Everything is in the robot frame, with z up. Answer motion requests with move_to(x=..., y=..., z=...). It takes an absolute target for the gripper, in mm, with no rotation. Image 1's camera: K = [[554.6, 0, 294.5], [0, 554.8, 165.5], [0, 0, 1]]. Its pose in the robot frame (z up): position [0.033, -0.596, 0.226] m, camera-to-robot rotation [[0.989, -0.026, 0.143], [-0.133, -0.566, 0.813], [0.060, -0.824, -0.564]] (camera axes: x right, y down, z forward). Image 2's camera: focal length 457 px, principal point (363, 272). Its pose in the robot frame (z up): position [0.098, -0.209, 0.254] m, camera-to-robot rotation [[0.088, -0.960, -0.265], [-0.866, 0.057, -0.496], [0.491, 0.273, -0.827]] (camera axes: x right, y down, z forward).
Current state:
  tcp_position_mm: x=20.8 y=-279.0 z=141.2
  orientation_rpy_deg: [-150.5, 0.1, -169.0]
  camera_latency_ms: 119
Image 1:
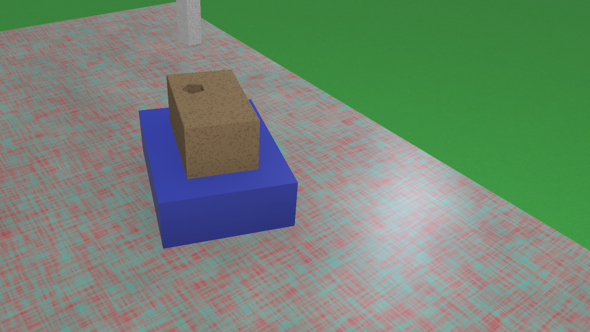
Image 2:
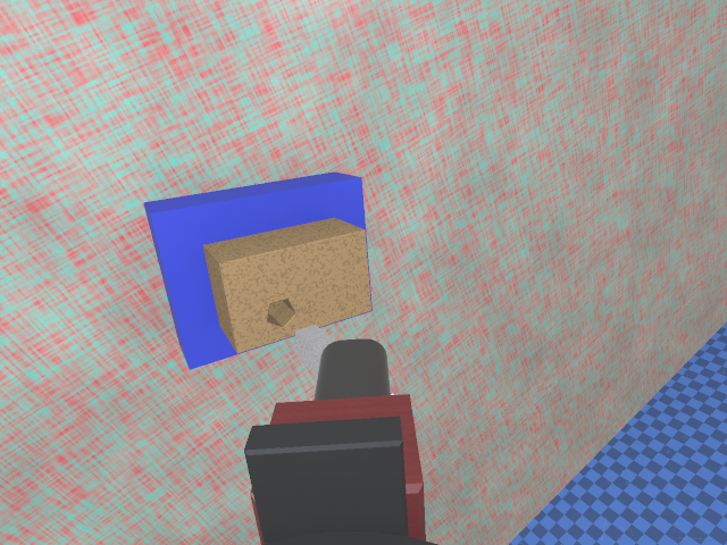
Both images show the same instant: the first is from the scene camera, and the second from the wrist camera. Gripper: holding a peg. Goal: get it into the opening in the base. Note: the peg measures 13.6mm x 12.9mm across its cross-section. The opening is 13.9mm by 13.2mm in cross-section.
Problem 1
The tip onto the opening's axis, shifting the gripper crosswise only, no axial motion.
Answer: move_to(x=20.9, y=-279.0, z=141.2)
